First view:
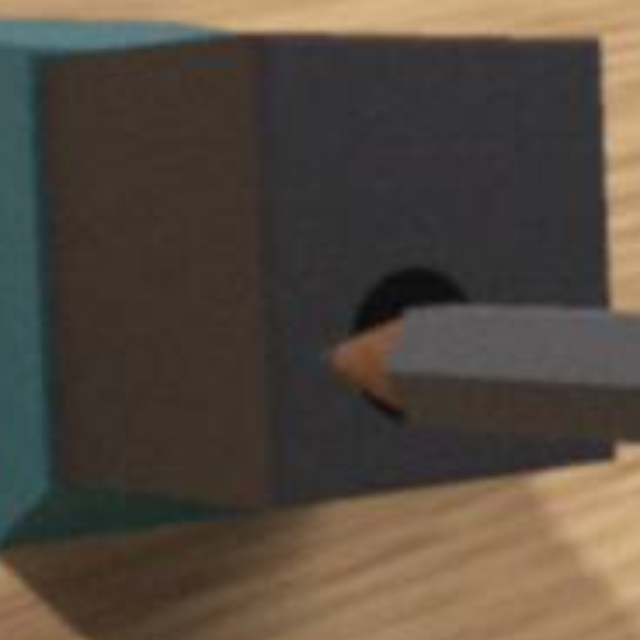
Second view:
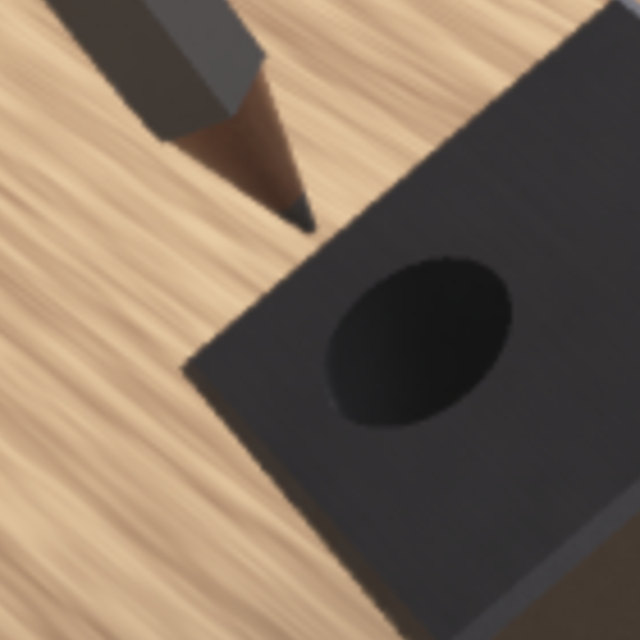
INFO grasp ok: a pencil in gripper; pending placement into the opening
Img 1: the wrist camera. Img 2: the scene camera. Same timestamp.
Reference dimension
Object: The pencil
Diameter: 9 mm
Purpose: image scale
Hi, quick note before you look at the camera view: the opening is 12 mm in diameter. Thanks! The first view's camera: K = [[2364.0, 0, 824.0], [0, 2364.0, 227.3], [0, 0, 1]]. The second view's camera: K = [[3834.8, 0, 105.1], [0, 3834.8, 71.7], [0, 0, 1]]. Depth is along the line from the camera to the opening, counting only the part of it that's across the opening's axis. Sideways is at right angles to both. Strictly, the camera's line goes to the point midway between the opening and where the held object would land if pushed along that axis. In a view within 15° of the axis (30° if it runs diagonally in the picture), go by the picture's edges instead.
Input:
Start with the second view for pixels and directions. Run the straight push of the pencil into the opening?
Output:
Not yet. Move the pencil 10 mm toward the camera. Then slide it straight in.
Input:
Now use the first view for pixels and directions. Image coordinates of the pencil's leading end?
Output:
(325, 358)
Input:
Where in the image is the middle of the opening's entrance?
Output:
(416, 345)
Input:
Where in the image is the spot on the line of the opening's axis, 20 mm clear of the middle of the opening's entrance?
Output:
(582, 353)
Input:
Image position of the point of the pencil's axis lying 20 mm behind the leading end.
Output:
(492, 368)
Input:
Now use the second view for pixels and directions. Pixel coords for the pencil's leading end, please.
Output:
(310, 229)
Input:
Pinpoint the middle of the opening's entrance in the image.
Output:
(416, 341)
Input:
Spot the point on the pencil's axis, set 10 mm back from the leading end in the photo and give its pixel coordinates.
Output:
(228, 122)
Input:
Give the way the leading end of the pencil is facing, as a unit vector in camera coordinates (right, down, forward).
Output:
[0.50, 0.63, 0.60]
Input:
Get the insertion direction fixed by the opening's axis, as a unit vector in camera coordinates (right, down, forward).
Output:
[0.50, 0.63, 0.60]
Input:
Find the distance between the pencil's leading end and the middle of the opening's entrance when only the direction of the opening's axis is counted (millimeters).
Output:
3
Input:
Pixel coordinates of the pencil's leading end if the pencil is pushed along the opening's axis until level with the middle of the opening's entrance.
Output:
(333, 259)
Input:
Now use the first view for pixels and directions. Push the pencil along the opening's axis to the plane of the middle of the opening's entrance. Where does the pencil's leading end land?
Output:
(302, 356)
